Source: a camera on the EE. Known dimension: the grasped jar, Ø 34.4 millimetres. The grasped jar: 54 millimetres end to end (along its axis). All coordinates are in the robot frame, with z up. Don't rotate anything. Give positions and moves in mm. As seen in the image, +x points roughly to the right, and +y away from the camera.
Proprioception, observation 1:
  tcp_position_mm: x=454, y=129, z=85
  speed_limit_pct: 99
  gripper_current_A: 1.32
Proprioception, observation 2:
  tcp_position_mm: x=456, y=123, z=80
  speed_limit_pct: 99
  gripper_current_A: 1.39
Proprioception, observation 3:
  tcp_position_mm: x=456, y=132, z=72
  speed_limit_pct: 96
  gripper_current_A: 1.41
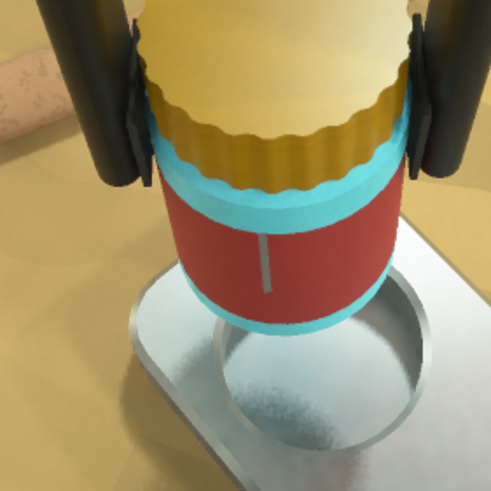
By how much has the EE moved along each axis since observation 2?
x=0, y=9, z=-8
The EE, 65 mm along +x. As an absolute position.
x=521, y=132, z=72
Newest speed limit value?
96%
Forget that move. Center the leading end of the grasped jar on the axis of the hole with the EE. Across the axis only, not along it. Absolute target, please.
x=462, y=124, z=72
